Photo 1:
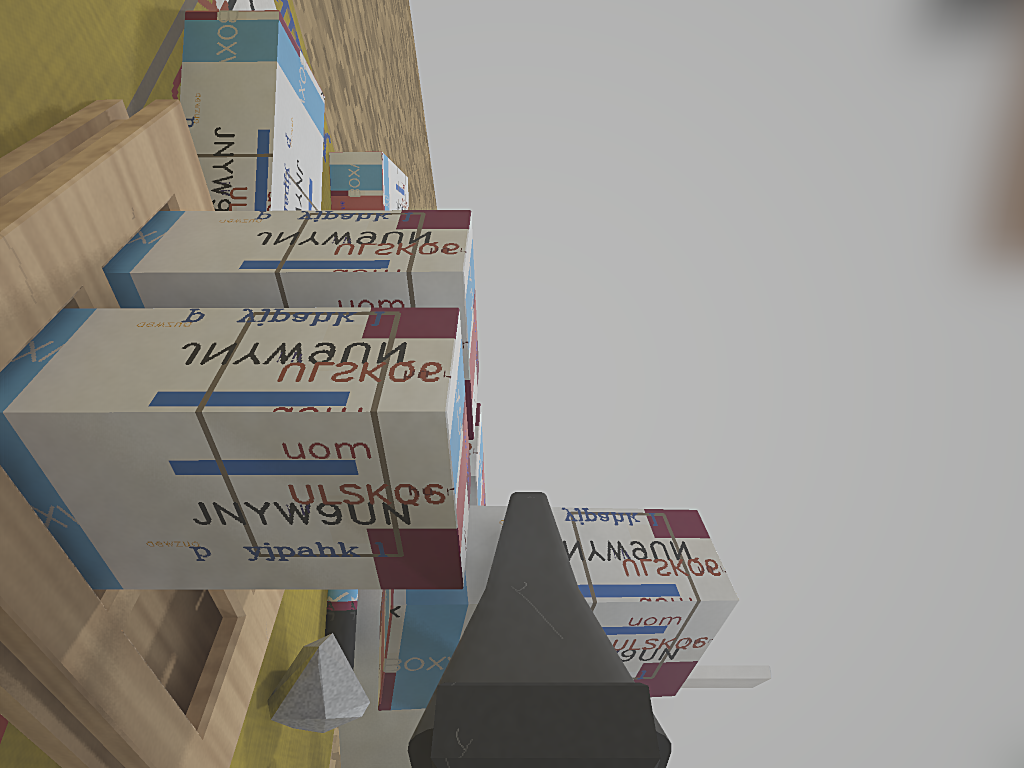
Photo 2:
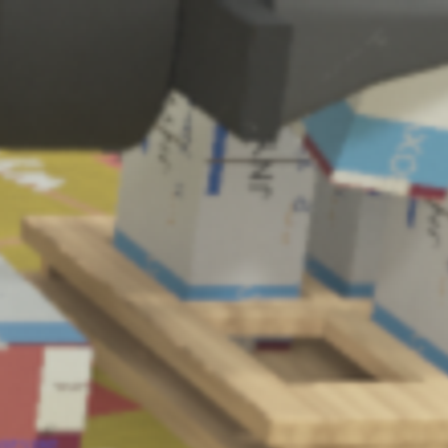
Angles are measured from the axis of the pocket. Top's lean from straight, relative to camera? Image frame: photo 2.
7° toward the camera.

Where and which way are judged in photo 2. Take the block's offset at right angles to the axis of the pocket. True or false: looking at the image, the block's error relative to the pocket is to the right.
True

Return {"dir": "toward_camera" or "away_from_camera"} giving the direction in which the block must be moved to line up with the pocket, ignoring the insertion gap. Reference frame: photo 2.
{"dir": "toward_camera"}

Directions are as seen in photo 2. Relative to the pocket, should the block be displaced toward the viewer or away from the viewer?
Toward the viewer

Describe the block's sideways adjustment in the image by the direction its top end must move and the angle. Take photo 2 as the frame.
Left, 12°

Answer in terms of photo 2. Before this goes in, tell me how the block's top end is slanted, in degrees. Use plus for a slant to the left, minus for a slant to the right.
-12°

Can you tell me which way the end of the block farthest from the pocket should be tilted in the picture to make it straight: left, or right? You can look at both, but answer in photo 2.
Left

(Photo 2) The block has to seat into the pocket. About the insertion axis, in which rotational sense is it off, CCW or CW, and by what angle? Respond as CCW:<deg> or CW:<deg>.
CW:2

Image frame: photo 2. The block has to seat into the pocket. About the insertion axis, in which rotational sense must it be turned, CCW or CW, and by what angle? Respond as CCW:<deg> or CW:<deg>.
CCW:2
